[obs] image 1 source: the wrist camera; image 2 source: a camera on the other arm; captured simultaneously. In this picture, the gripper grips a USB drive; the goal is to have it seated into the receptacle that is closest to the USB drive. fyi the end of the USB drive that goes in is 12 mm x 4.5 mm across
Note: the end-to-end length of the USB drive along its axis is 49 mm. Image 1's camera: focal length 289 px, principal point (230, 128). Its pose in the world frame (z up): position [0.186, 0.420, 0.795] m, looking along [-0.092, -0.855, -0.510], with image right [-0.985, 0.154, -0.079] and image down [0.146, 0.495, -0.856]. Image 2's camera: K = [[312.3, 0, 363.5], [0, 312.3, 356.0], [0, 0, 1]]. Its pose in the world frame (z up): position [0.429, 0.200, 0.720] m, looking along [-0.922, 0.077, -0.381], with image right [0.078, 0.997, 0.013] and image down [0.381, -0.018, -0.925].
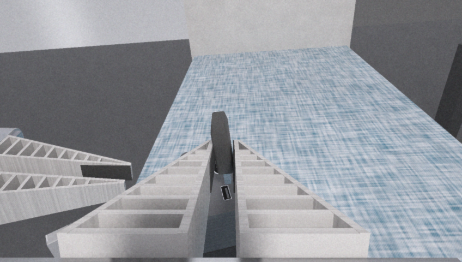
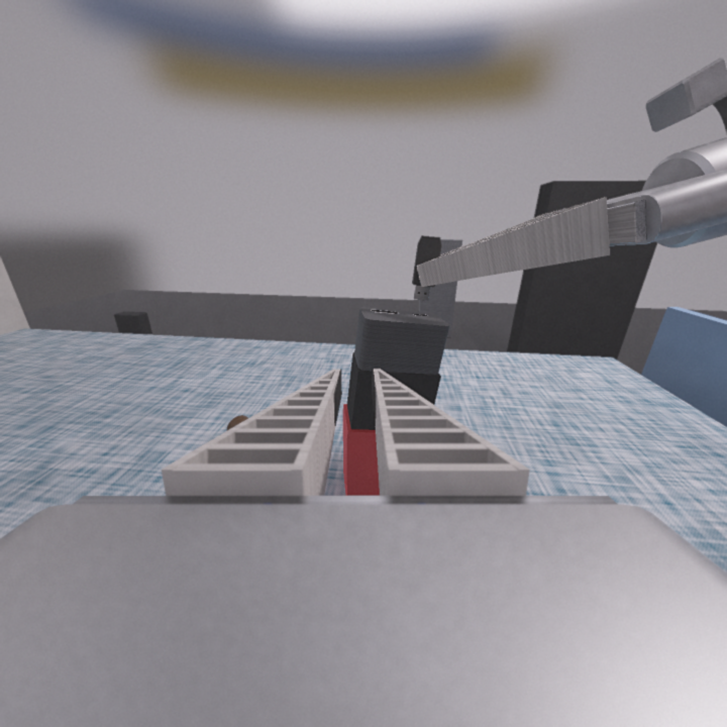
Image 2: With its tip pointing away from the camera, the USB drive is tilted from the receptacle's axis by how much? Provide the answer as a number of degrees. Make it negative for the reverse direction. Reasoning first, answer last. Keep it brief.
If it were straight, the USB drive would be seen about 80° from end-on
It's seen about 77° from end-on
Its rear end leans 80 - 77 = 3° towards the camera, so its tip points away from the camera
So: +3
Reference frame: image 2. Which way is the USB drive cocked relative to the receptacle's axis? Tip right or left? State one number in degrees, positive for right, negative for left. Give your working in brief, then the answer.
Tip at (420, 299)
30 mm back along its center line: (426, 262)
If it were straight, that would be at (427, 262)
The difference has a component of 1.1 px left
At about 1.27 px/mm, that's 1.1 / 1.27 = 0.9 mm
Its rear end leans asin(0.9 / 30) = 2° that way, so its tip points right
So: +2
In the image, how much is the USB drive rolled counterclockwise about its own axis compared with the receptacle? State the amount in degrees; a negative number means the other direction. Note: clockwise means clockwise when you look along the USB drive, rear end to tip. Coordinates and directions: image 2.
-13
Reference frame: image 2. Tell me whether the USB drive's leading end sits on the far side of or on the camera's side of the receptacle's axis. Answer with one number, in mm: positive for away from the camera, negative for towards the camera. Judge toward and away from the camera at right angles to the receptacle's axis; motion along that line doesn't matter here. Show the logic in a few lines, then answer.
Image 2: tip at (420, 299), receptacle at (420, 315)
Image 1: tip at (228, 178), receptacle at (225, 192)
Let g be the gap along the axis, d the offset away from image 2's camera, and s the offset to the right in image 2
s ≈ -2.0 mm
In image 2 it looks 12.8 mm out along the axis: 0.98 g + 0.21 d = 12.8
In image 1 it looks 2.5 mm across the axis (right is positive): 0.98 d - 0.21 s = 2.5
Solving: g = 12.6 mm, d = 2.1 mm
So: +2.1
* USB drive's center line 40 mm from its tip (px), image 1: (220, 130)
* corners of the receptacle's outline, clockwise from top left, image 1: (220, 186), (227, 185), (231, 198), (224, 200)
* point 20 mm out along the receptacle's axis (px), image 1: (223, 172)
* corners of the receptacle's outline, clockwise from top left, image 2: (412, 313), (426, 314), (428, 316), (414, 315)
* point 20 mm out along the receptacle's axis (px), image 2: (424, 291)
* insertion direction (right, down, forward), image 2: [-0.12, 0.92, 0.36]
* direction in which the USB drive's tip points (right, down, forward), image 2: [-0.08, 0.90, 0.42]
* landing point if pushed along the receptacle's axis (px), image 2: (418, 314)
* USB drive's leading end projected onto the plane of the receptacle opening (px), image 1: (229, 190)
